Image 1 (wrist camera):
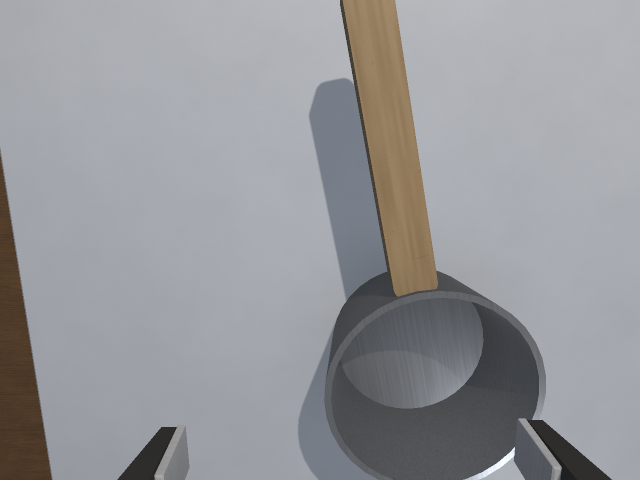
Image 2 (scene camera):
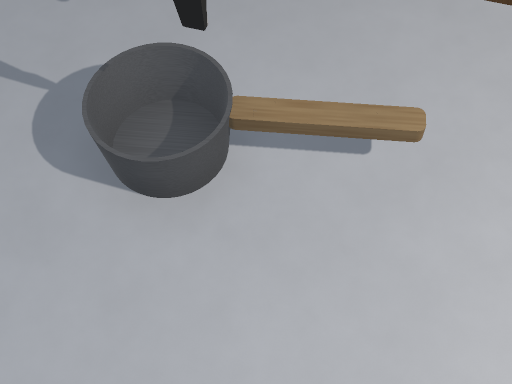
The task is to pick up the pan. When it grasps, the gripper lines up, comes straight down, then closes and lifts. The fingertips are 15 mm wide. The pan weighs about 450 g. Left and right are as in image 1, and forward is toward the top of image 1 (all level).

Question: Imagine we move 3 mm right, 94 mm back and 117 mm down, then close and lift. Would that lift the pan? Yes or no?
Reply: No

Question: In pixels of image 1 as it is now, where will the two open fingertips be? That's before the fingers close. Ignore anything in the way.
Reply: (256, 451) and (419, 447)
